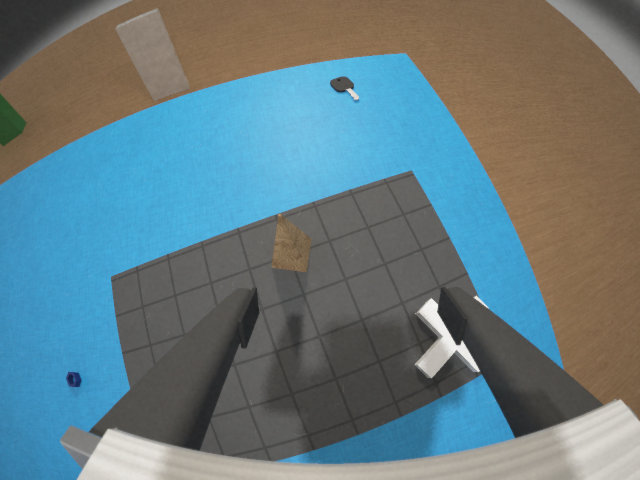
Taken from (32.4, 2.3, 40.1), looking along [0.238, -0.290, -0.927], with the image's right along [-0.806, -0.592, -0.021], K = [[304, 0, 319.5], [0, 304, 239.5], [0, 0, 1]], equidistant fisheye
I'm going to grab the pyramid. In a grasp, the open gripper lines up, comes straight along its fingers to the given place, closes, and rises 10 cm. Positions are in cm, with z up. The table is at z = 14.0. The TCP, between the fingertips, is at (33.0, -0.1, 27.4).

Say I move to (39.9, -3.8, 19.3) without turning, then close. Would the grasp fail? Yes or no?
No

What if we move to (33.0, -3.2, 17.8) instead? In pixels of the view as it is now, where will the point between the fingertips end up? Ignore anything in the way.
(364, 291)

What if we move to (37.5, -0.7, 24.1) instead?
(284, 257)
